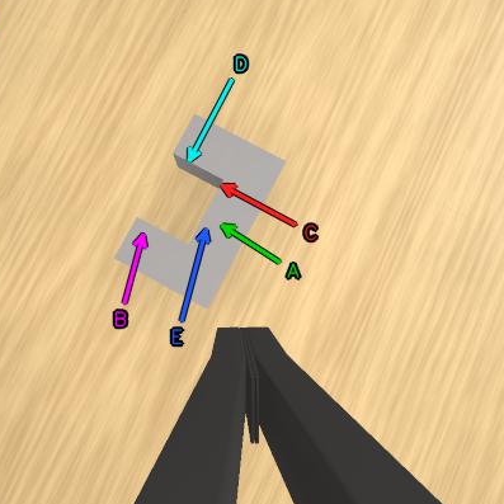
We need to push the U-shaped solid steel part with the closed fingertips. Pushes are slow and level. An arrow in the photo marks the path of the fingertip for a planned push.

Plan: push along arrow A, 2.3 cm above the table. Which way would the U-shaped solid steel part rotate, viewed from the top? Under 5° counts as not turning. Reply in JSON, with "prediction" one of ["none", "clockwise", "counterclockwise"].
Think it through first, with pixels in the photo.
The push goes from (278, 261) to (223, 226).
In the photo, it goes mostly left.
The center of mass is at (207, 216).
The push's line passes through the center of mass.
Pushing left, through the center of mass, slides it with almost no turn.
Answer: {"prediction": "none"}
